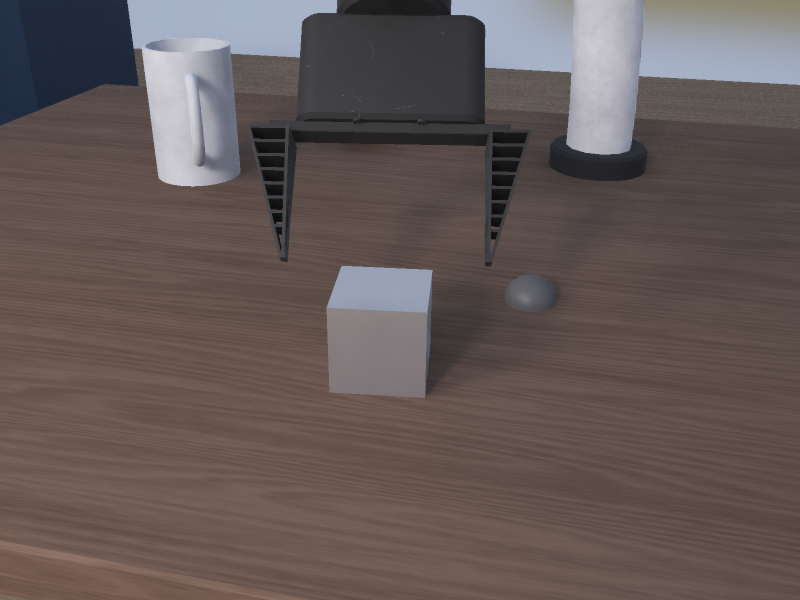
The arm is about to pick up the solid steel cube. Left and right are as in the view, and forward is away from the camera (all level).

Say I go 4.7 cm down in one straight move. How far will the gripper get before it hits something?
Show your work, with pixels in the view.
Path of the gripper's tip: (385, 261) to (385, 340)
Height above the table: 6.2 cm to 1.5 cm
Nothing is in the way.
Answer: All the way
